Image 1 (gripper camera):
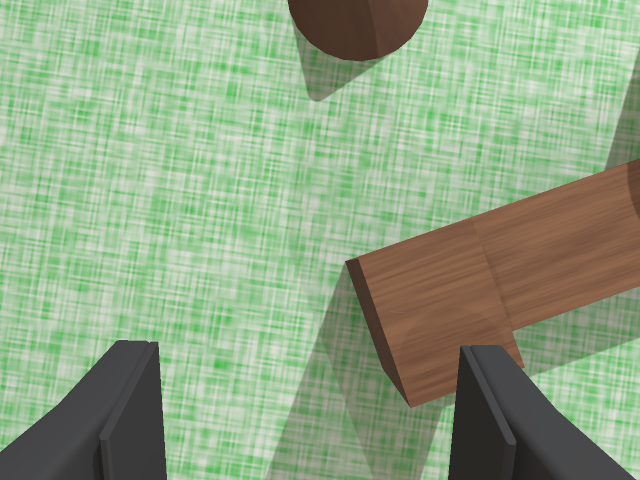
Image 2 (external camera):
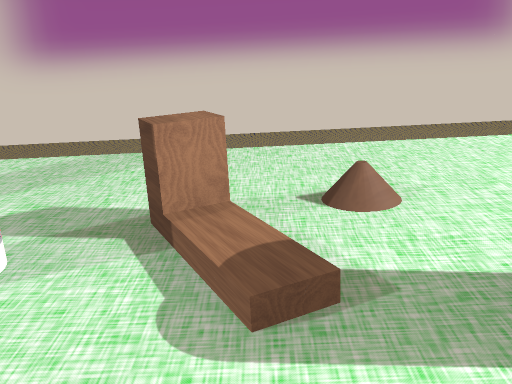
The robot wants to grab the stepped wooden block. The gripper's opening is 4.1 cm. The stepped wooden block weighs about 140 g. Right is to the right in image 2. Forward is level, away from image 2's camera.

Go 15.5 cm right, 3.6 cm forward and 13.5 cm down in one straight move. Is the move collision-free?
Yes
